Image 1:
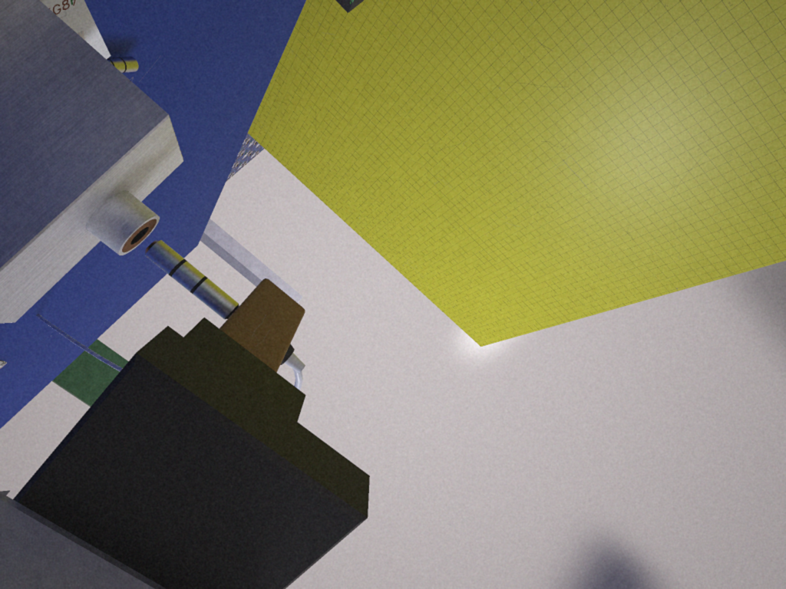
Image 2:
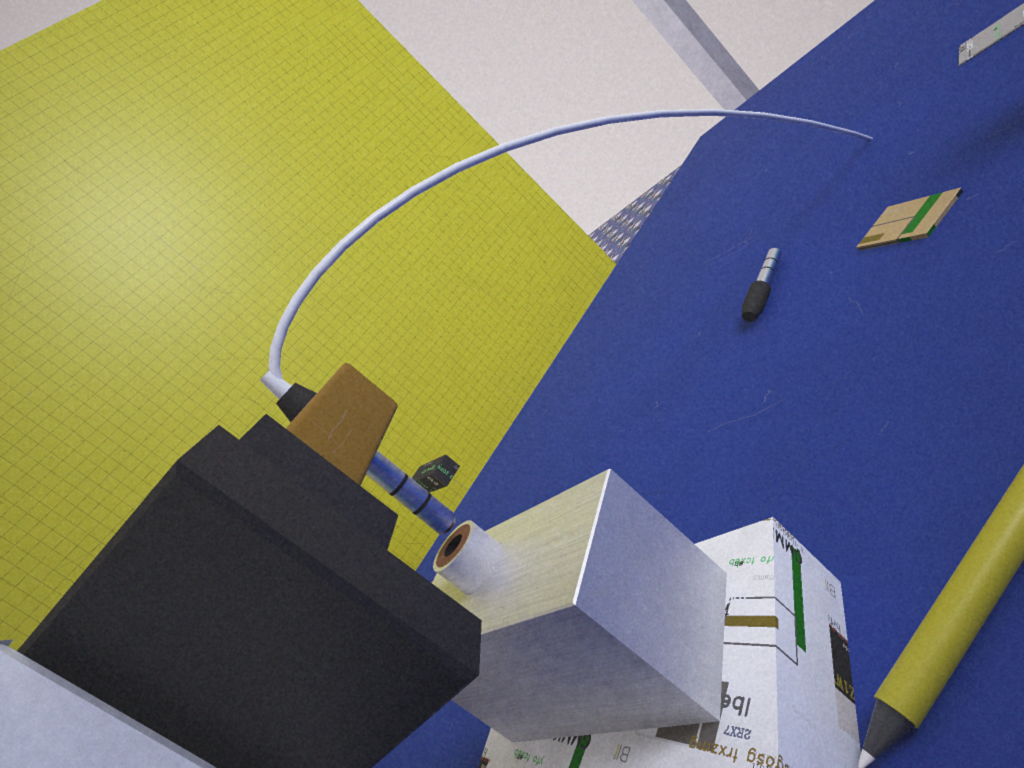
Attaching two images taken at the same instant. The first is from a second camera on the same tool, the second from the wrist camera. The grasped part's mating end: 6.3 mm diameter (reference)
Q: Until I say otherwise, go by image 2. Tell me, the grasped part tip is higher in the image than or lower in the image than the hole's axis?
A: higher
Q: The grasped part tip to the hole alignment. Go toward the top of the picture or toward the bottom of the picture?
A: down
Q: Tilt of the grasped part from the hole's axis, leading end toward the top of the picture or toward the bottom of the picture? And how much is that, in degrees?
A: down, 1 deg
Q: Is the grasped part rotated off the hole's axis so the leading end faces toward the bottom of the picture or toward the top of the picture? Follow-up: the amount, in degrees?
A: down, 1 deg
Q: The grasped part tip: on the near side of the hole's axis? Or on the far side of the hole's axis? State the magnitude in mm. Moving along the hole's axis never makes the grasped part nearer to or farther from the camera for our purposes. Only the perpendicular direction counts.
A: far side, 1.7 mm
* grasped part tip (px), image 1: (150, 245)
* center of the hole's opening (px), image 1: (139, 235)
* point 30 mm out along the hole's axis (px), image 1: (226, 304)
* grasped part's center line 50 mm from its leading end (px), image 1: (284, 354)
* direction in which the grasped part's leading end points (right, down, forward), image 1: [-0.71, -0.66, -0.24]
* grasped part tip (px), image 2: (449, 526)
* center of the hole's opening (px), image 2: (453, 545)
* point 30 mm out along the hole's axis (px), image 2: (358, 471)
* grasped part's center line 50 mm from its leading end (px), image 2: (289, 396)
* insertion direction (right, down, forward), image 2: [0.72, 0.65, 0.23]
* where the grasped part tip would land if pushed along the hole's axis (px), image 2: (459, 533)
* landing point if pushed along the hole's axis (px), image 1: (141, 238)
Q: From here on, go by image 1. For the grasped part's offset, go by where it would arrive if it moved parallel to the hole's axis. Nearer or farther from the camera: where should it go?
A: nearer
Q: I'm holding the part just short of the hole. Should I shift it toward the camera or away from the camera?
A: I should shift it toward the camera.
